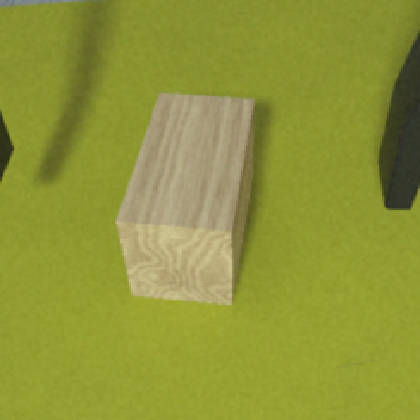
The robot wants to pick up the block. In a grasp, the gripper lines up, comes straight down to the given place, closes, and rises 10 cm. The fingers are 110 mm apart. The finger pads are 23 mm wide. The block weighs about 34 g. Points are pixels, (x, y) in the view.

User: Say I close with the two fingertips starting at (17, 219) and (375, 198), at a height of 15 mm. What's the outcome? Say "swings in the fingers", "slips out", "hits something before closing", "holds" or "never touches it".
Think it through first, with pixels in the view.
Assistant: Way in: clear.
The fingers overlap it by 17 mm from their tips.
Width at the pads: 34 mm
Once gripped, the pads press on it head-on.
Weight: about 34 g
Center of mass: (194, 195), 5 mm horizontally from the middle of where it's gripped
The pads can hold that.
Answer: holds
